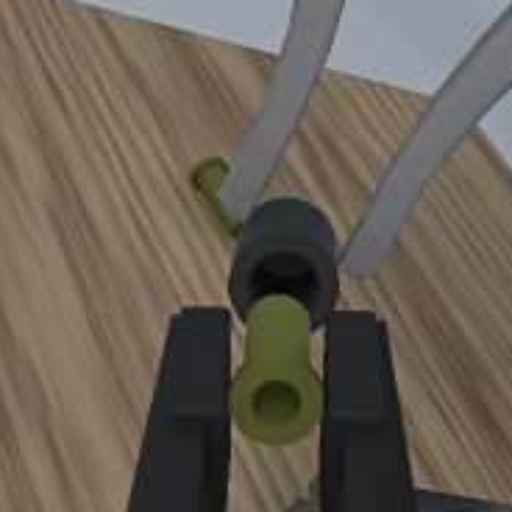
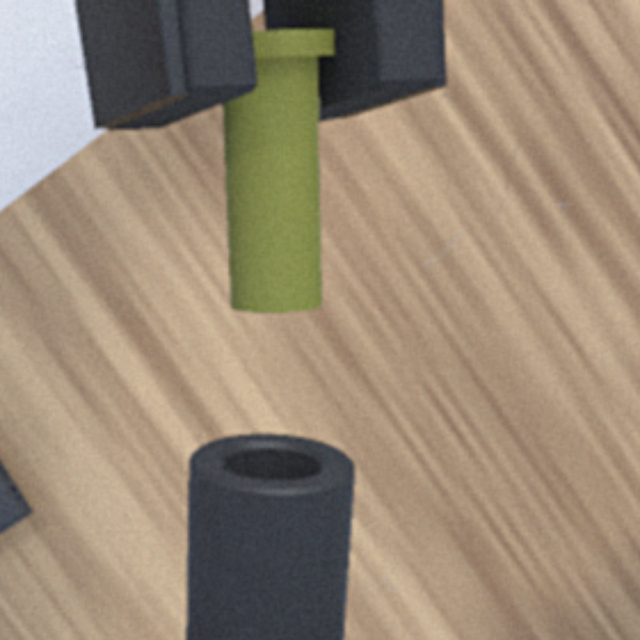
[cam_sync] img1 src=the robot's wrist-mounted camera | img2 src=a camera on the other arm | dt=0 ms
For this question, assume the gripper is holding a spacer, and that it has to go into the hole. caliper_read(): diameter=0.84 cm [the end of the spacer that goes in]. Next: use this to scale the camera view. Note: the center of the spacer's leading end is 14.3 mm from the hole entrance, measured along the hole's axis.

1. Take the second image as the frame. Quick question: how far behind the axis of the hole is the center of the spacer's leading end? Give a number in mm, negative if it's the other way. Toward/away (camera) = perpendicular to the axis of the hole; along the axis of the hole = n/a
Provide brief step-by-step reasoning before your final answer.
The second image: tip at [276, 305], hole at [272, 459]
The first image: tip at [278, 324], hole at [283, 287]
Let g be the gap along the axis, d the offset away from the second image's camera, and s the offset to the right in the second image
s ≈ -0.2 mm
In the second image it looks 13.9 mm out along the axis: 0.94 g + 0.34 d = 13.9
In the first image it looks 4.8 mm out along the axis: 0.25 g + 0.89 d - 0.38 s = 4.8
Solving: g = 14.3 mm, d = 1.3 mm
=> 1.3
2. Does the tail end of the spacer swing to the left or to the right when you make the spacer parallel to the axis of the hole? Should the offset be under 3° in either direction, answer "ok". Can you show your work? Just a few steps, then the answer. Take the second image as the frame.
Tip at [276, 305]
20 mm back along its center line: [269, 70]
If it were straight, that would be at [285, 72]
The difference has a component of 16.9 px to the left
At about 11.68 px/mm, that's 16.9 / 11.68 = 1.4 mm
Its tail end leans asin(1.4 / 20) = 4° that way, so its tip points to the right
=> right
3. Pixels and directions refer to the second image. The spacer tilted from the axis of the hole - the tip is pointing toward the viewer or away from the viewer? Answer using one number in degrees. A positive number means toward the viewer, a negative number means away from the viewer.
6
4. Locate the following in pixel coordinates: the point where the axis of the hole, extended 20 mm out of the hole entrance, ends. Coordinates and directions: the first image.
[280, 326]
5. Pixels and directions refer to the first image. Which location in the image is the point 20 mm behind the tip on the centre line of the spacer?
[276, 391]
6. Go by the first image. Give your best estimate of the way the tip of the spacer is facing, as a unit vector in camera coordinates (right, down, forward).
[0.01, -0.35, 0.94]
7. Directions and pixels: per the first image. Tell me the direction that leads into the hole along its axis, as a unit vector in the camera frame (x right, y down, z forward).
[0.03, -0.22, 0.98]
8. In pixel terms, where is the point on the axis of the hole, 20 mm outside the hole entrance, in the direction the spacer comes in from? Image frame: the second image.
[281, 245]
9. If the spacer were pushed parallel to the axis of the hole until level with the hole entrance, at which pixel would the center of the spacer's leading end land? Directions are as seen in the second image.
[270, 454]
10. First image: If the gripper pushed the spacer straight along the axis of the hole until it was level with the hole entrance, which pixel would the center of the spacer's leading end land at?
[280, 296]
